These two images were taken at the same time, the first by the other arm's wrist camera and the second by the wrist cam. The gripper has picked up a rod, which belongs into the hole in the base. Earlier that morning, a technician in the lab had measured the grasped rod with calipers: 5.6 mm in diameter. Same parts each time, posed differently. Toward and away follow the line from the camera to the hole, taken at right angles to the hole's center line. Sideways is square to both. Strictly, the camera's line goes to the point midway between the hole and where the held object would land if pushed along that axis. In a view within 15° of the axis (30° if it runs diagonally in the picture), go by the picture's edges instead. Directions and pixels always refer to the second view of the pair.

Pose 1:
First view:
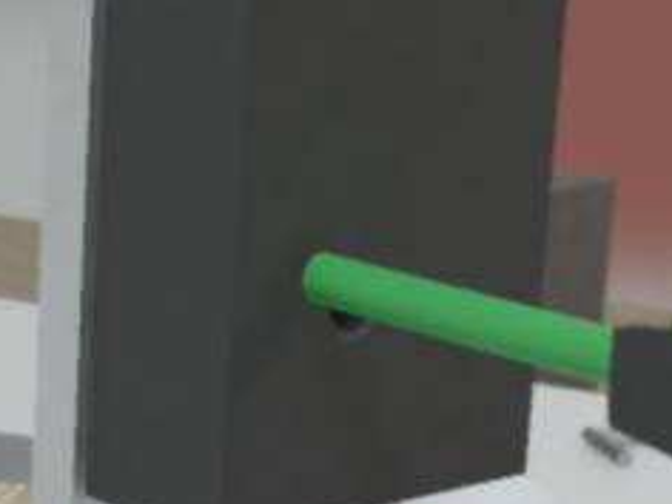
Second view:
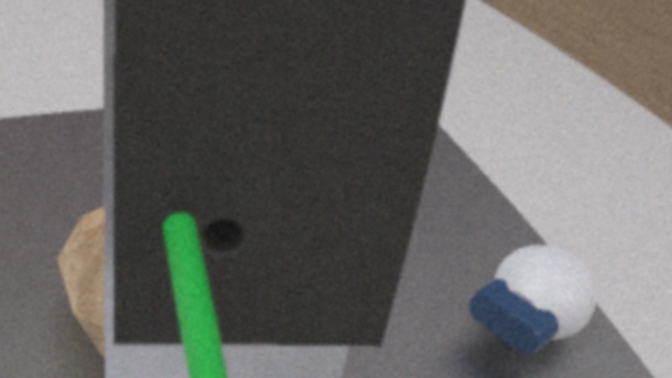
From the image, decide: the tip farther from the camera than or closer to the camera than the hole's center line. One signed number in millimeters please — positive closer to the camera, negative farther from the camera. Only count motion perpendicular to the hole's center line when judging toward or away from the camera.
5.1

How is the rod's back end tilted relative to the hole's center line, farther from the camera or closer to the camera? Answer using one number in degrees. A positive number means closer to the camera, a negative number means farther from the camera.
-3
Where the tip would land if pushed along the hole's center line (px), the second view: [178, 220]

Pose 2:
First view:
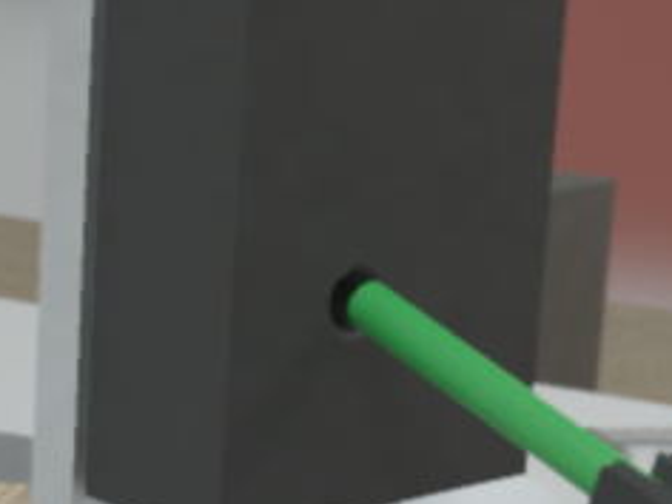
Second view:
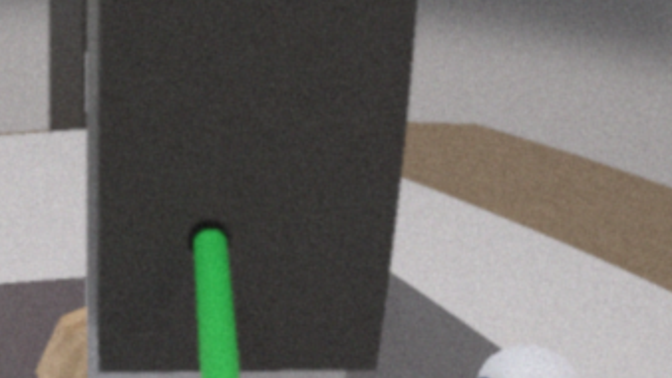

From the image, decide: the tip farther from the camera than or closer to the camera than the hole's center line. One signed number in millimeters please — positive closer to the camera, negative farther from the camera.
0.1

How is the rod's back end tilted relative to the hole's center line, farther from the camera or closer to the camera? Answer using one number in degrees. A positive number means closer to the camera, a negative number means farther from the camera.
-13
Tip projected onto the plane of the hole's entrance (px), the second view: [208, 240]
